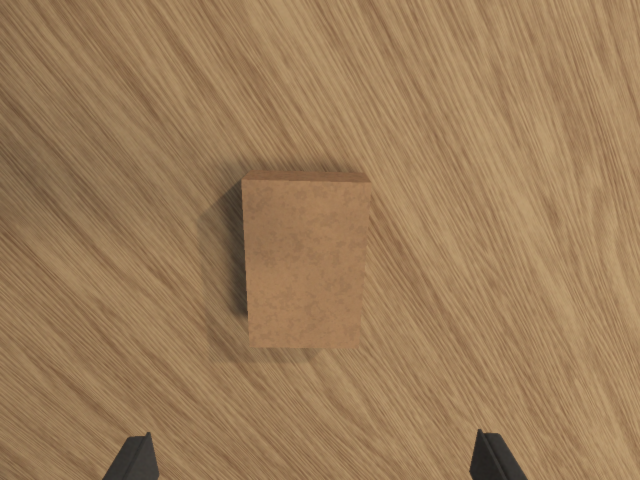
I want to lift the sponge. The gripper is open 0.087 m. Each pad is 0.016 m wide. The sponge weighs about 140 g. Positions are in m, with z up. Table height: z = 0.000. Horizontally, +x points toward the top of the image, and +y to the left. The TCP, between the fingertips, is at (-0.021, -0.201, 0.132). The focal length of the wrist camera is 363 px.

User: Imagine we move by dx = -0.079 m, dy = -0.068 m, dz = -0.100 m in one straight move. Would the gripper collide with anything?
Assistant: No

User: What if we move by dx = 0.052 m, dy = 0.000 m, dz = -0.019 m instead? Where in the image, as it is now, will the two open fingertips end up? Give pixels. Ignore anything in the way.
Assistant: (153, 252) and (473, 251)

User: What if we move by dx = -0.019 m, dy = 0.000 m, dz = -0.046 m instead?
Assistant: (208, 386) and (420, 385)
